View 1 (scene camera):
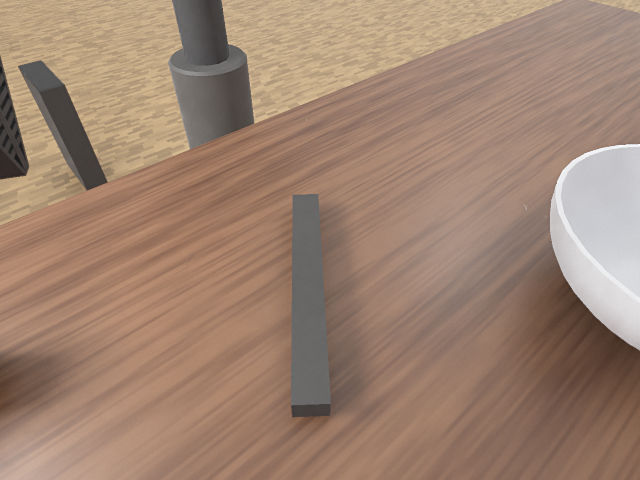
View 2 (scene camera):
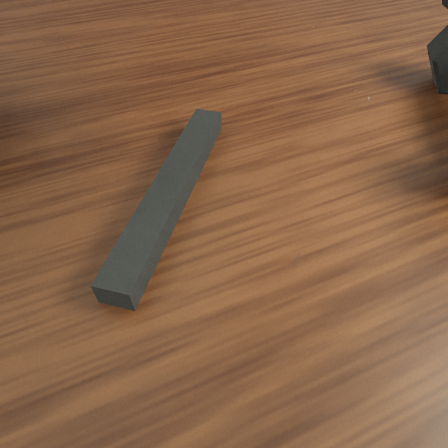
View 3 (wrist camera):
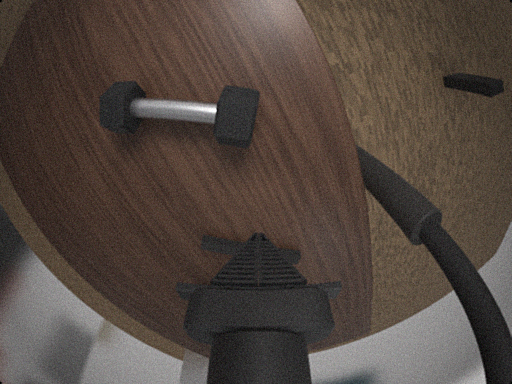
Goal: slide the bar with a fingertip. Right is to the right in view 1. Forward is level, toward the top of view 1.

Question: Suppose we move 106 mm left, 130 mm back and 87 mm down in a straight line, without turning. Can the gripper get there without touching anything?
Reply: Yes
